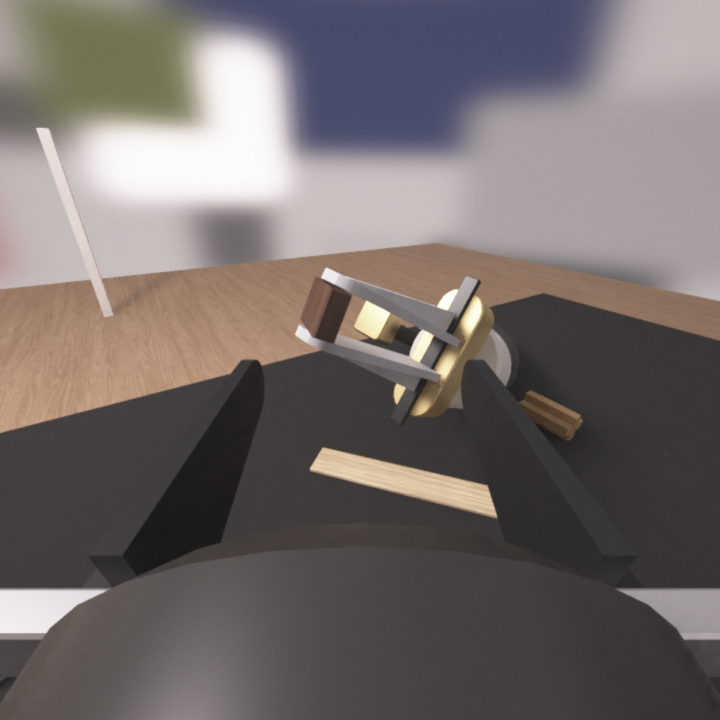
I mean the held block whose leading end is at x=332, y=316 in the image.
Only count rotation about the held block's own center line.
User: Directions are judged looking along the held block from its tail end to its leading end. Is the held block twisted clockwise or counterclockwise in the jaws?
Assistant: Clockwise

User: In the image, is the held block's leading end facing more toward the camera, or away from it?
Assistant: Toward
